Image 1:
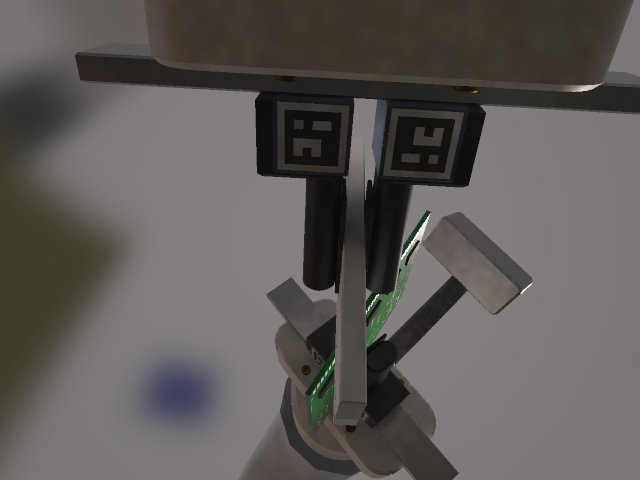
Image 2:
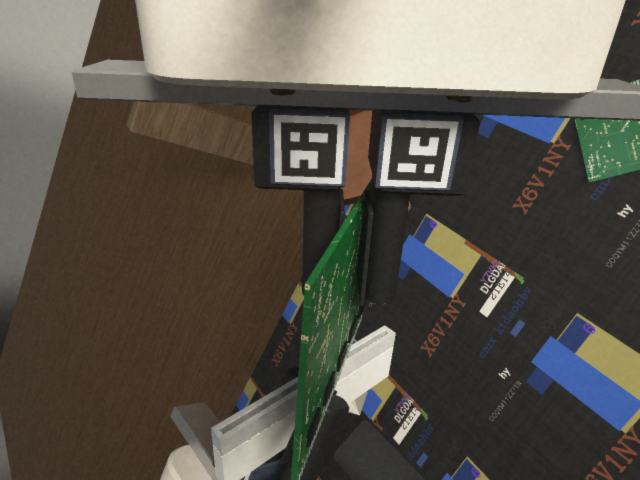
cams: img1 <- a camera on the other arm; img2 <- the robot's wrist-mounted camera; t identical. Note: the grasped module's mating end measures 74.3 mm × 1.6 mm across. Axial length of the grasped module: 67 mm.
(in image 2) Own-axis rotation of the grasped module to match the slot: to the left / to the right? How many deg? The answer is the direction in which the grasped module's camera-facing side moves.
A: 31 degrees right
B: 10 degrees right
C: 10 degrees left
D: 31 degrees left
D
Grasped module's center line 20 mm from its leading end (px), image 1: (369, 316)
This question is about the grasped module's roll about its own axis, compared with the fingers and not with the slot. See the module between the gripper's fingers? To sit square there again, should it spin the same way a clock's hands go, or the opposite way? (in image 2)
It should spin the opposite way to a clock's hands, by 17°.
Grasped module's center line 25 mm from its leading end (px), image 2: (341, 328)
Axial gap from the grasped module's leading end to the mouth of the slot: 2.1 mm
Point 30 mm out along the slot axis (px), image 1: (339, 324)
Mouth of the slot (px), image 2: (316, 373)
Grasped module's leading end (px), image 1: (375, 291)
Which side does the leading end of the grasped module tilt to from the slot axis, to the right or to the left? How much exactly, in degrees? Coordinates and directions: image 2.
1 degree left
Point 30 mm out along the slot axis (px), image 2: (320, 304)
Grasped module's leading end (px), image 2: (333, 385)
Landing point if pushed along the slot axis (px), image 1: (376, 288)
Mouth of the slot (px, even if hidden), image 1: (346, 287)
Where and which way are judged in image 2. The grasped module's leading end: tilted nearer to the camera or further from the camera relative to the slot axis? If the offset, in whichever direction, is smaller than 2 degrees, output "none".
none
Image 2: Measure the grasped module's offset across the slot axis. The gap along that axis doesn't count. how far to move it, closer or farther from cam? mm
farther, 6.7 mm
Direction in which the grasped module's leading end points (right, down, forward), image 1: [0.00, -0.54, -0.84]
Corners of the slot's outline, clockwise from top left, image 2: (223, 426), (383, 330), (387, 333), (226, 431)
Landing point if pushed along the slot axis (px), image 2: (333, 390)
